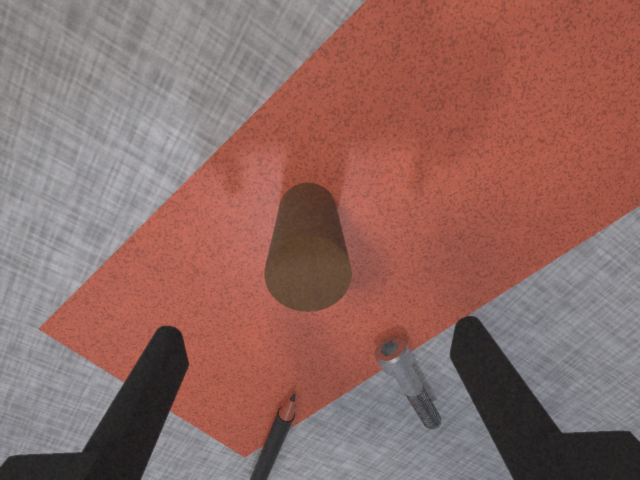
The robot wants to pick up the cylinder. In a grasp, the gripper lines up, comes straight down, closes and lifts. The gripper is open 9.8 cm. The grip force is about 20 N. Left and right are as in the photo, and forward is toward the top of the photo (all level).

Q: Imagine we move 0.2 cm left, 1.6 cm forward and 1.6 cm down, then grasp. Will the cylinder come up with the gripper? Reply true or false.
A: false

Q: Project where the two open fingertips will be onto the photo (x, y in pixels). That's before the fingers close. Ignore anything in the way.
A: (190, 284) and (437, 277)

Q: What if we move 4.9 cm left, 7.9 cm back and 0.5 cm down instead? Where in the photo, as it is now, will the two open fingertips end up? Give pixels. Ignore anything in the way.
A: (114, 468) and (319, 459)

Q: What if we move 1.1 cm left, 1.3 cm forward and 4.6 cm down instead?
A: (190, 256) and (395, 251)

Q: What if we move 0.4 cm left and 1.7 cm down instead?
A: (192, 316) and (426, 309)

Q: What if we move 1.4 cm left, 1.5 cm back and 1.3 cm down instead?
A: (169, 352) and (399, 344)

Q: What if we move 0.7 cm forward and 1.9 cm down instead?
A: (199, 300) and (435, 293)

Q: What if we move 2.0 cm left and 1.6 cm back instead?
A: (143, 379) and (394, 371)

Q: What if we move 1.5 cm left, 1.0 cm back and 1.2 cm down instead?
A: (163, 344) and (399, 337)
